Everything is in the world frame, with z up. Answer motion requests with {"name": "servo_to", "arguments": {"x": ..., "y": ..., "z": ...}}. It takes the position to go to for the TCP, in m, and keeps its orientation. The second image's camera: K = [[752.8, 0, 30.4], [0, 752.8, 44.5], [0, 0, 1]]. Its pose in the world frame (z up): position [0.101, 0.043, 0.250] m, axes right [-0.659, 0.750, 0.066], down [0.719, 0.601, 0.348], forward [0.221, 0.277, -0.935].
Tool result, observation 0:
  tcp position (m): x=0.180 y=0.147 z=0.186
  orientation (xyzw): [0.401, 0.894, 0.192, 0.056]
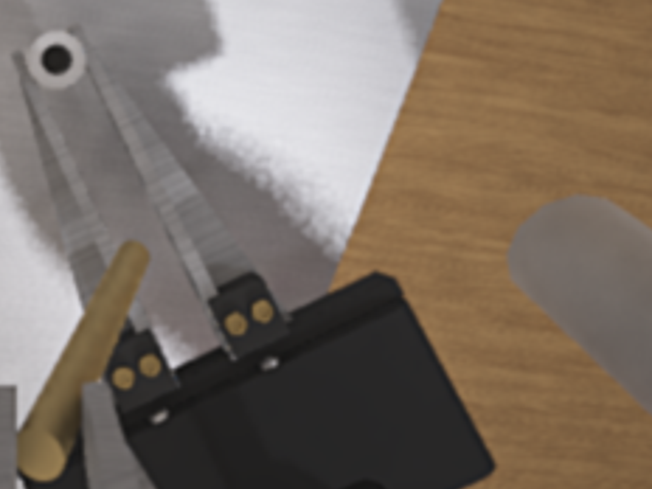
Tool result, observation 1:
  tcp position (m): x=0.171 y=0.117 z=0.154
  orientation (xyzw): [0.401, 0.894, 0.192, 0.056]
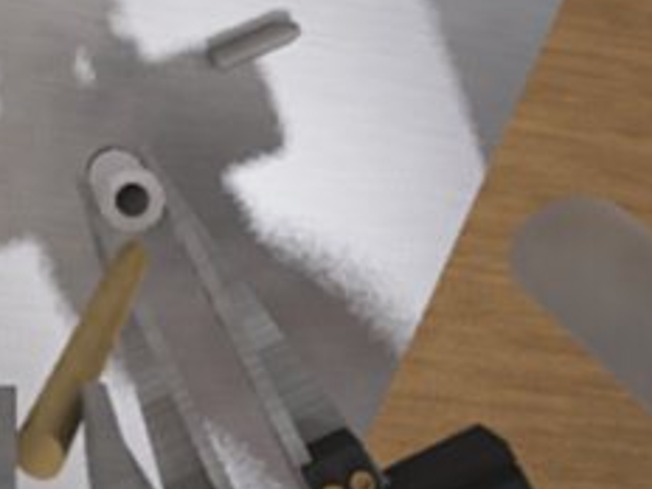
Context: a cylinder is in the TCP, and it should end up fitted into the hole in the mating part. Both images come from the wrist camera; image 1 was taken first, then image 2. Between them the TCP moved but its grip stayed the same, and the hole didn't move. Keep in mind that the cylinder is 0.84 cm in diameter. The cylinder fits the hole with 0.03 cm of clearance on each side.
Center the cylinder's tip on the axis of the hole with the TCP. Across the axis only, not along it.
{"name": "servo_to", "arguments": {"x": 0.161, "y": 0.109, "z": 0.149}}
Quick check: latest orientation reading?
[0.401, 0.894, 0.192, 0.056]
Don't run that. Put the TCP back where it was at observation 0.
{"name": "servo_to", "arguments": {"x": 0.180, "y": 0.147, "z": 0.186}}
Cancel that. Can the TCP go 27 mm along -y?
{"name": "servo_to", "arguments": {"x": 0.171, "y": 0.090, "z": 0.154}}
